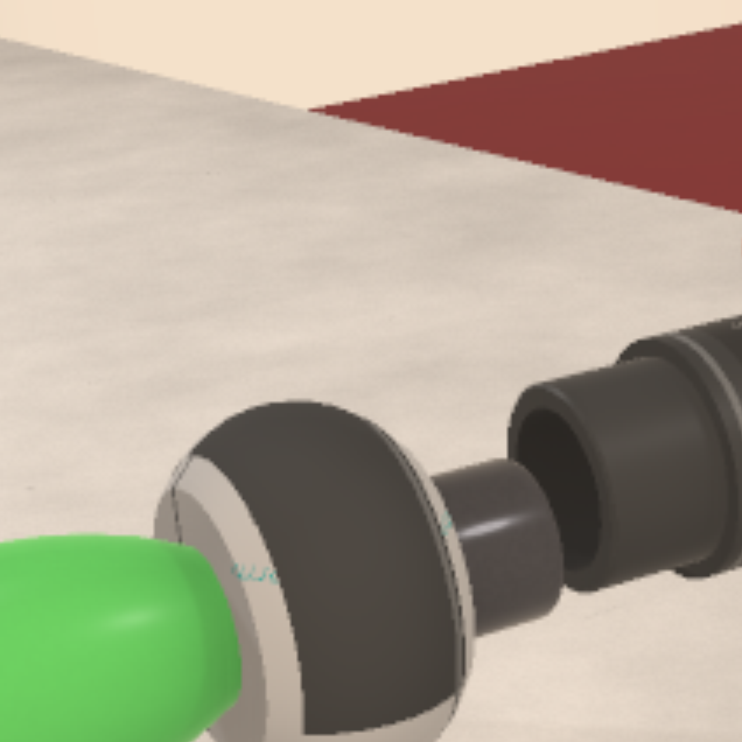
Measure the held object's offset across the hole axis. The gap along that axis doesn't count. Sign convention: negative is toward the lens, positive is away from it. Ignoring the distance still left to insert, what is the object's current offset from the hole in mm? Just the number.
-7.7

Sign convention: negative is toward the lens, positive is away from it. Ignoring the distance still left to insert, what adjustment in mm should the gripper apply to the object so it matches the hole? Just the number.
7.7

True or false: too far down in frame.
True

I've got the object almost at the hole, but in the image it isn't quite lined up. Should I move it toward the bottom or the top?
top

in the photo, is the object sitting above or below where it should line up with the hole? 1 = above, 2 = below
2
